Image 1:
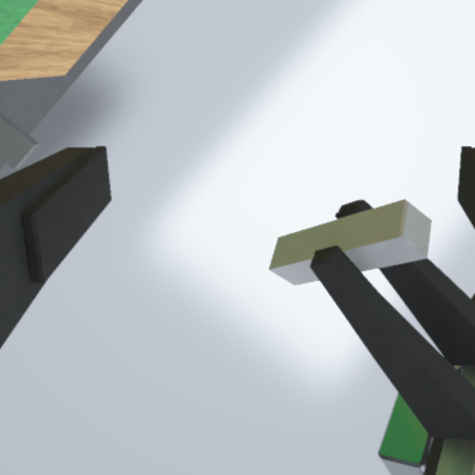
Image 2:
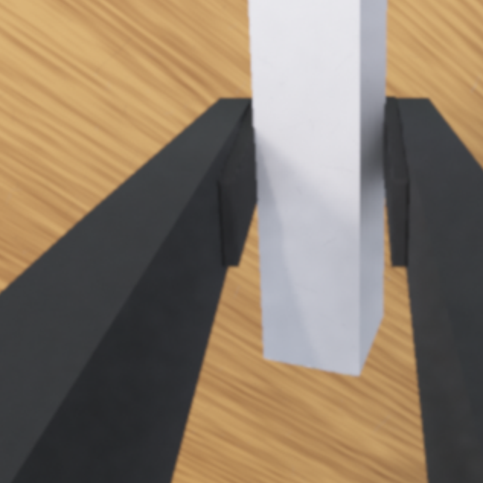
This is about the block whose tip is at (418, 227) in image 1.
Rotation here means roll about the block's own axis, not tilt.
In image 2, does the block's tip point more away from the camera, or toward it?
away
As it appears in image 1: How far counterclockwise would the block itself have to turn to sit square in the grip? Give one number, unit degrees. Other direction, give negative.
-15
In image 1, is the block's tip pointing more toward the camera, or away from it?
toward
